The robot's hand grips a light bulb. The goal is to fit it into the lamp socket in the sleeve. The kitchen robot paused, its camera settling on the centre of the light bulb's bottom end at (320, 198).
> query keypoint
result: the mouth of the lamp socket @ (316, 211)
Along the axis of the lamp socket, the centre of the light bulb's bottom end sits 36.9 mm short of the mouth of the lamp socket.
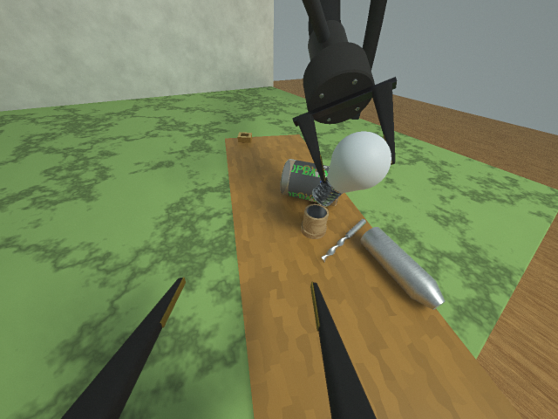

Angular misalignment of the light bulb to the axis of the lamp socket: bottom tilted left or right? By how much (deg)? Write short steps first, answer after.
Bottom at (320, 198)
50 mm back along its center line: (353, 167)
If it were straight, that would be at (328, 157)
The difference has a component of 26.8 px right
At about 1.03 px/mm, that's 26.8 / 1.03 = 26.0 mm
Its upper end leans asin(26.0 / 50) = 31° that way, so its bottom points left
Final answer: Left, 31 degrees
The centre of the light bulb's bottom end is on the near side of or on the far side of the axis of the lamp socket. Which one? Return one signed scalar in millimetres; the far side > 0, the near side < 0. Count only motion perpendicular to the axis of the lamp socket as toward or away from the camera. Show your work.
Bottom at (320, 198), lamp socket at (316, 211)
Gap along the axis ≈ 36.9 mm
Pushed straight in, it lands at (315, 221)
Its miss has a component of 10.1 px to the near side
Scale that way ≈ 0.5 px/mm
Offset = 10.1 / 0.5 = 20.2 mm
Final answer: -20.2
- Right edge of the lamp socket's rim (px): (326, 213)
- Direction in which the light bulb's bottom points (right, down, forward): [-0.55, 0.55, 0.62]
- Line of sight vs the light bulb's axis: 62 degrees
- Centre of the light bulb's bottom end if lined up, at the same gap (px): (321, 188)
